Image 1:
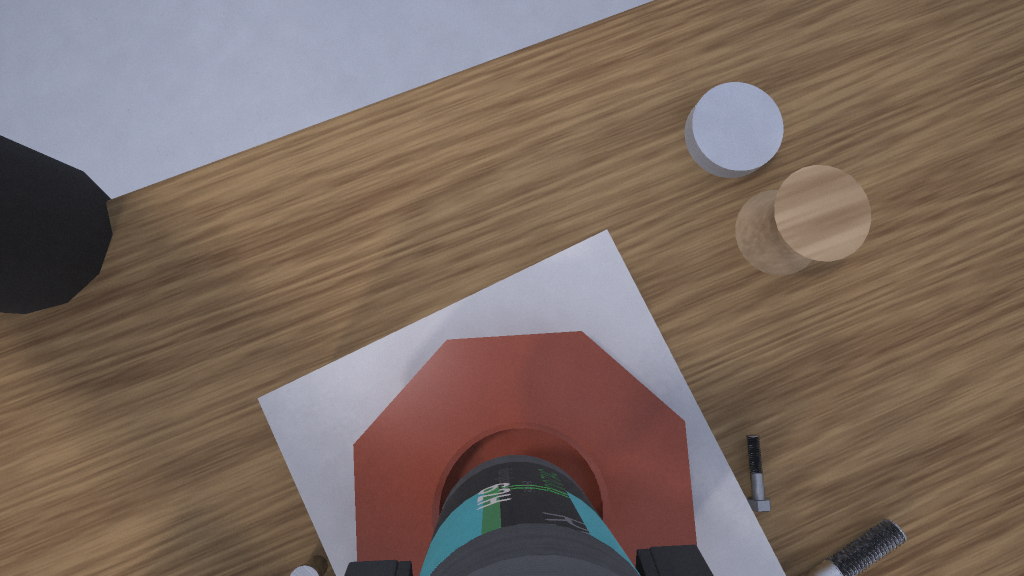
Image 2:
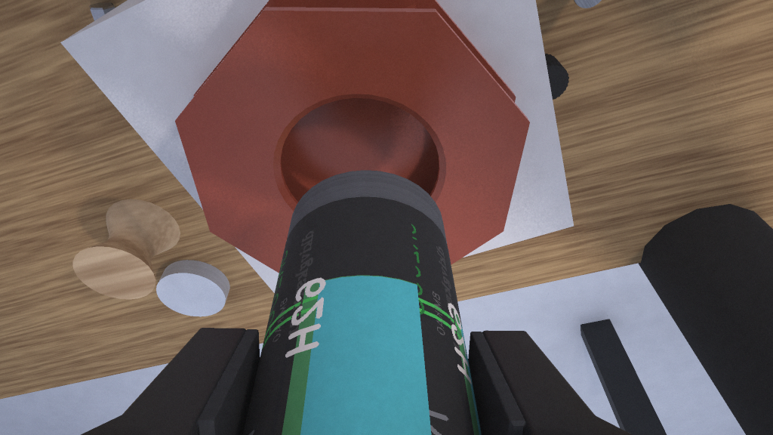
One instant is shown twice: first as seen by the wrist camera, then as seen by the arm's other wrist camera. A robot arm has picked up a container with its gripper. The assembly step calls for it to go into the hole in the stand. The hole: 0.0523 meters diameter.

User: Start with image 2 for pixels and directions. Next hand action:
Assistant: It's lined up and straight, so slide it straight in.
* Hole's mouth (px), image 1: (521, 513)
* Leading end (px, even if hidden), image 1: (516, 534)
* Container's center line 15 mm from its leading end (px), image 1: (518, 552)
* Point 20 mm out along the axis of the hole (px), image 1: (525, 531)
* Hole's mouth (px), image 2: (360, 175)
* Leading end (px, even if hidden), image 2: (367, 228)
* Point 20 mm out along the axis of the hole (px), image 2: (358, 213)
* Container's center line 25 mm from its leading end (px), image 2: (366, 296)
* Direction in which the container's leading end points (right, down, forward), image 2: [-0.02, -0.64, 0.77]
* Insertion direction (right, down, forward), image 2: [-0.02, -0.64, 0.77]
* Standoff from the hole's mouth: 25.6 mm
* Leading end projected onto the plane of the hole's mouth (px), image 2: (368, 177)
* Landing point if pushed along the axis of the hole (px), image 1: (512, 510)
